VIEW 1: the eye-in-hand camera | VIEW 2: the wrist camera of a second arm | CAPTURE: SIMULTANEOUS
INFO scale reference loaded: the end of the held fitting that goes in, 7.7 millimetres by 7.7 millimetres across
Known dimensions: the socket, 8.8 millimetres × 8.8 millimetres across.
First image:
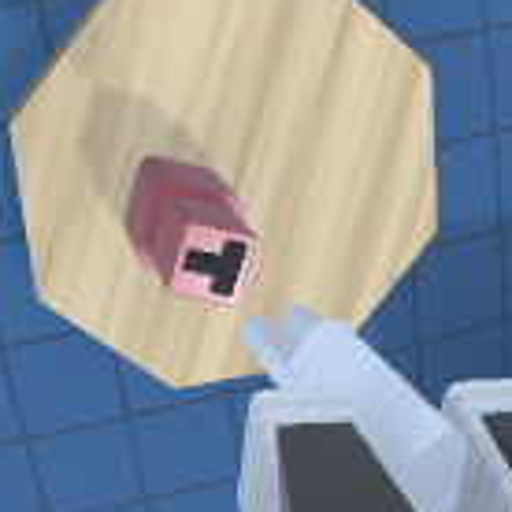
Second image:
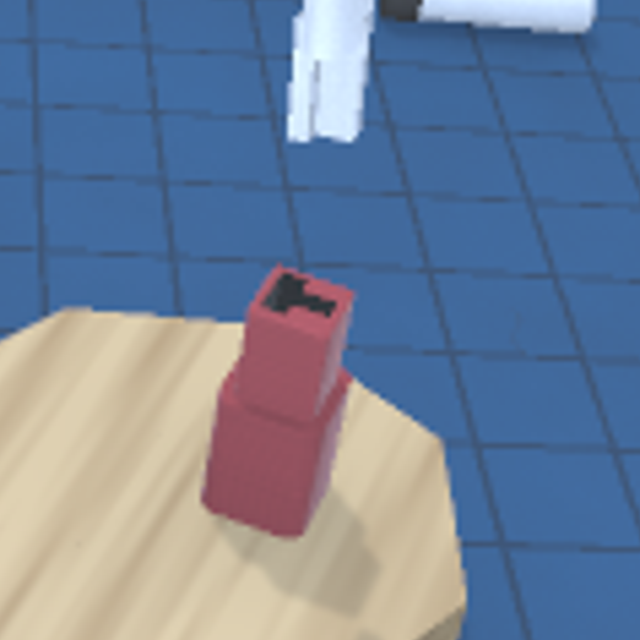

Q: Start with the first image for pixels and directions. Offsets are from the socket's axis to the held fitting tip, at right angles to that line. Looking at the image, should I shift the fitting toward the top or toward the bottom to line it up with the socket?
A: Shift it toward the bottom of the image.

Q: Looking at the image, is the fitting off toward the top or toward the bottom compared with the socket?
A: It's off toward the top of the image.

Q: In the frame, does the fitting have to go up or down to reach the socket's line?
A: It has to go down in the frame.

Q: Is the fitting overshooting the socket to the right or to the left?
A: right

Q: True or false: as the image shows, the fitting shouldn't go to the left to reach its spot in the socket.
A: False

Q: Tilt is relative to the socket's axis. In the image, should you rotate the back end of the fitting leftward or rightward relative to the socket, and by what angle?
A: Leftward, 5°
